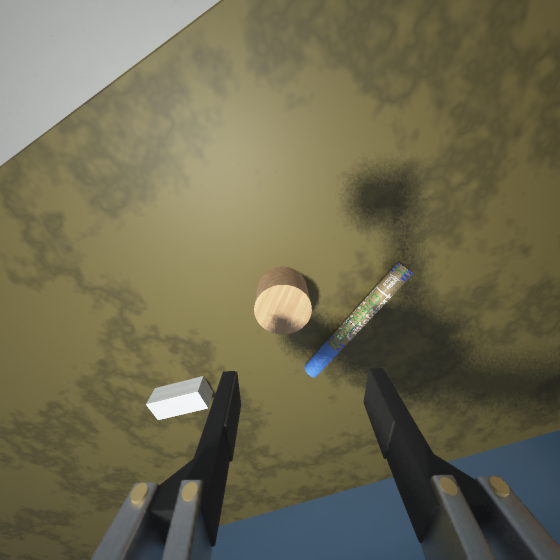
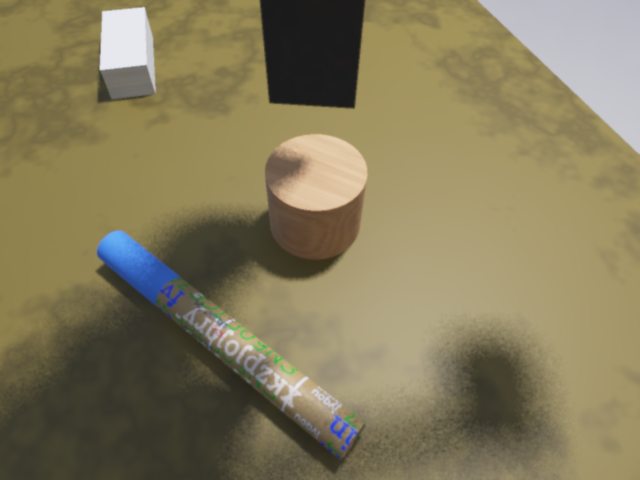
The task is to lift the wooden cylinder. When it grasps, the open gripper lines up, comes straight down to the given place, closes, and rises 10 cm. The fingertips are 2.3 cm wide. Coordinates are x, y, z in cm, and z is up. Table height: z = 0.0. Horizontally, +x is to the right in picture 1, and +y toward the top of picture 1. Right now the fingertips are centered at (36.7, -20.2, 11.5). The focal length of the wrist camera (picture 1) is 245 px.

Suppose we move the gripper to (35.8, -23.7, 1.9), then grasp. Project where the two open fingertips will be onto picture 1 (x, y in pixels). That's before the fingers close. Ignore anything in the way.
(247, 331) and (316, 330)

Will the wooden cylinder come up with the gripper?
No.
